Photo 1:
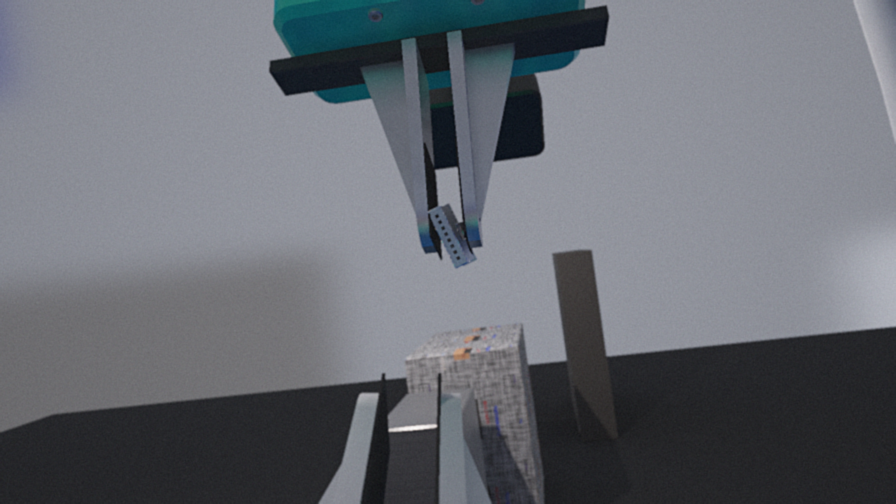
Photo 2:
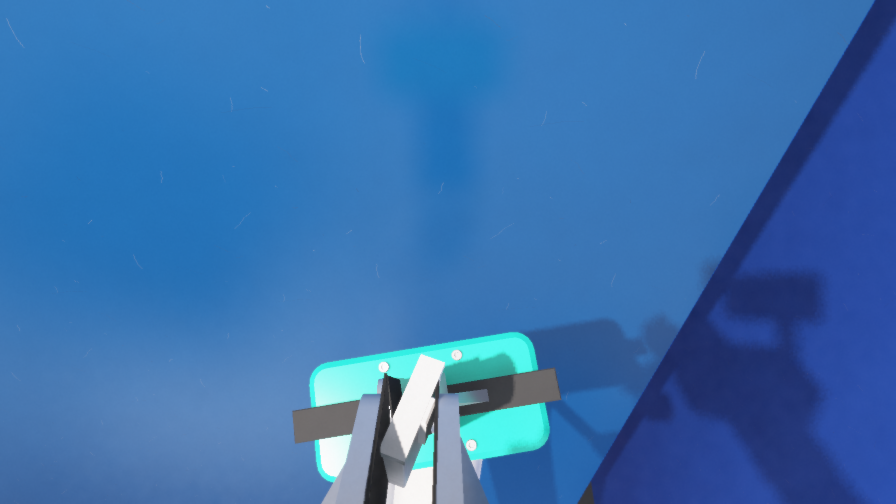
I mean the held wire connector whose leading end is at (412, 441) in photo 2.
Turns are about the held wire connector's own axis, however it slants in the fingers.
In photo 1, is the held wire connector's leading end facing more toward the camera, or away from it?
Toward
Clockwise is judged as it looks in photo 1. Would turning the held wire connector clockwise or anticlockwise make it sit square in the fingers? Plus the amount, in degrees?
Clockwise, 20°
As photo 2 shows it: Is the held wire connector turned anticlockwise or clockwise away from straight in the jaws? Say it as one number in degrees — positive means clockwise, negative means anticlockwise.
20
